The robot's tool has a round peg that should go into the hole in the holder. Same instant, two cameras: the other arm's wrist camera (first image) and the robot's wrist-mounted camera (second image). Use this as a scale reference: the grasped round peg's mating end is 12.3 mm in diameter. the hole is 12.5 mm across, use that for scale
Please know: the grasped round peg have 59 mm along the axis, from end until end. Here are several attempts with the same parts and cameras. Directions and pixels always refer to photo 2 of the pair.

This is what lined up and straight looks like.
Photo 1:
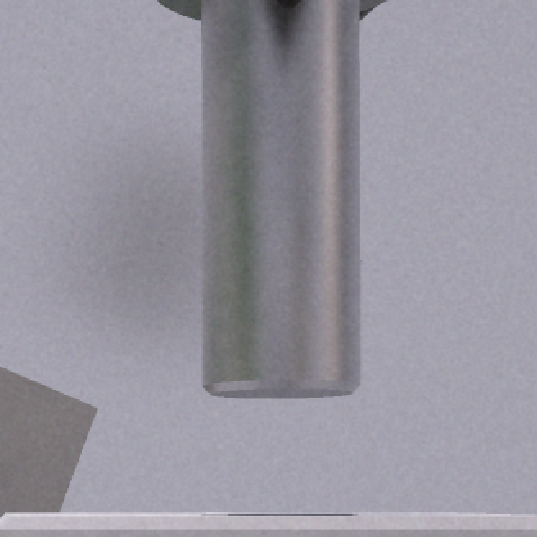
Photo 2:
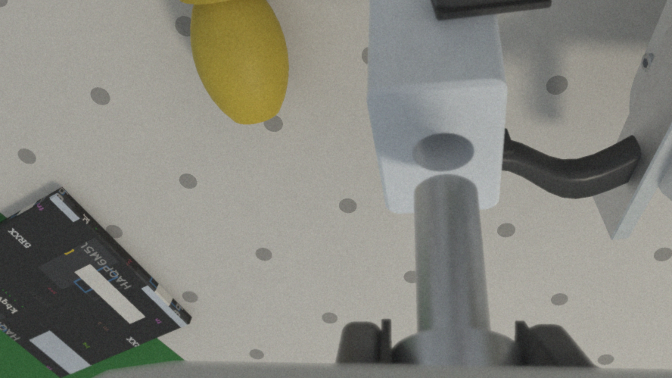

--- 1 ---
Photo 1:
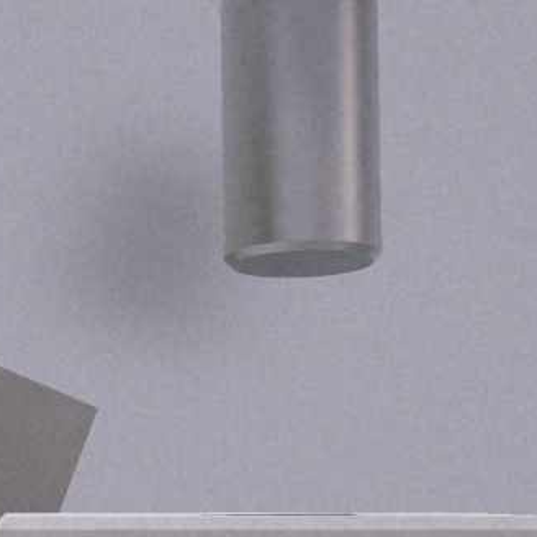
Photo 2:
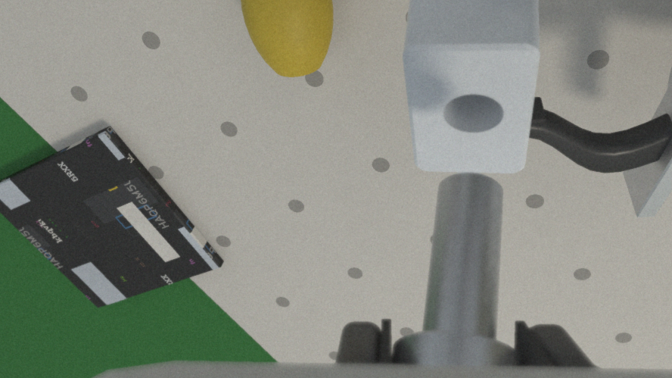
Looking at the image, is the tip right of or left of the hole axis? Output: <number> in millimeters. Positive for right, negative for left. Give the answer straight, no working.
0.1
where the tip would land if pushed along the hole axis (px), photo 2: [473, 109]

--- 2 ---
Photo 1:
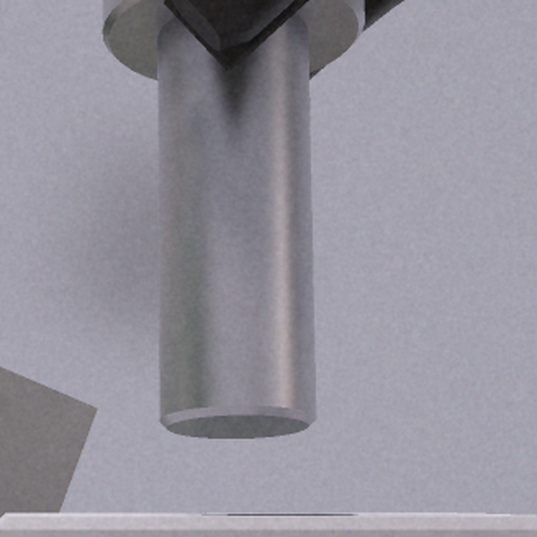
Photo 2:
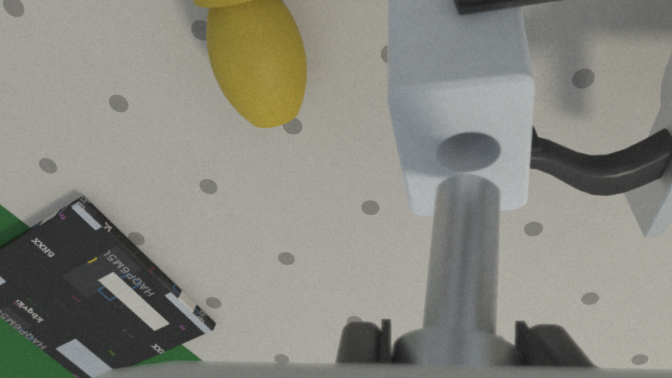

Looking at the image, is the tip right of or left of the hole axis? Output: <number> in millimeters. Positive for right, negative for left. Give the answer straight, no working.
-0.7
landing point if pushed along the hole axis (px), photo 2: [465, 163]
